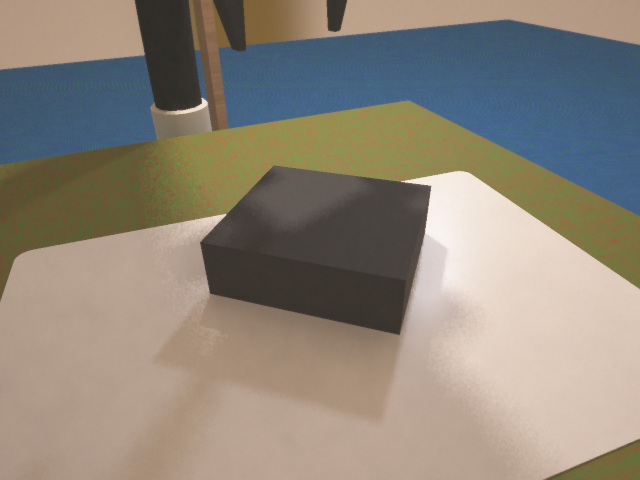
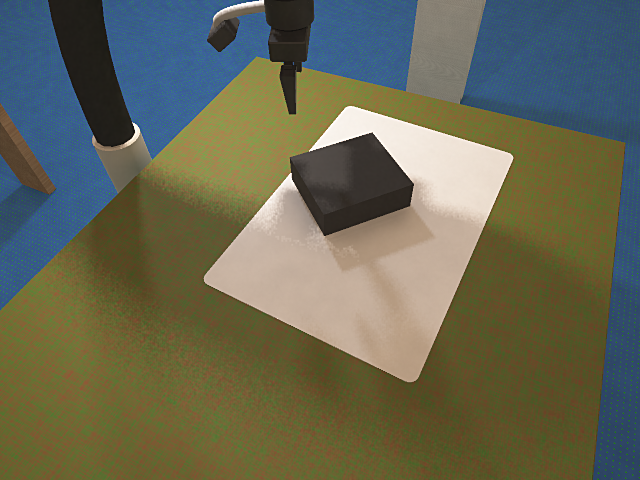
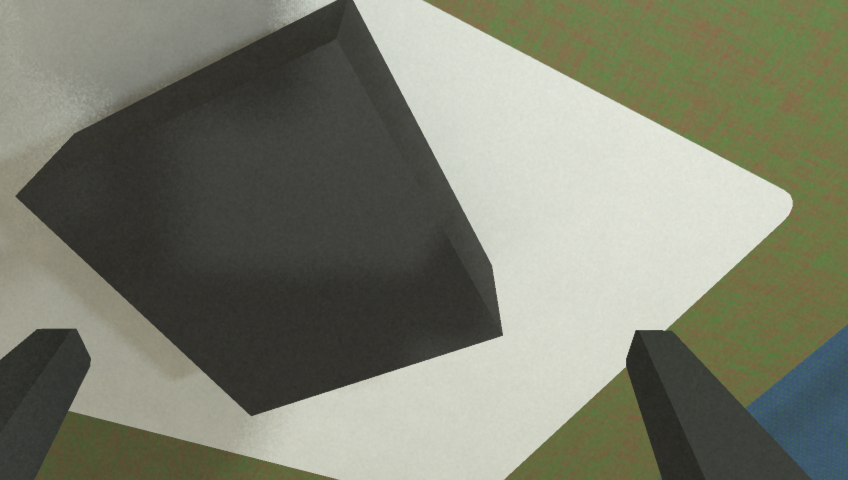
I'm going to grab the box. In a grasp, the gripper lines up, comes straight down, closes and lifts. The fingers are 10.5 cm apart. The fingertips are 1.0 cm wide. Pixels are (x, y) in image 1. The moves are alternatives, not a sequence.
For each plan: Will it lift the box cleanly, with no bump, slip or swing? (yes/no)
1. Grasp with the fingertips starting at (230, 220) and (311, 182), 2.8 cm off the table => no
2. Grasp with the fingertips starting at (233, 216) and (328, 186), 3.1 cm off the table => no
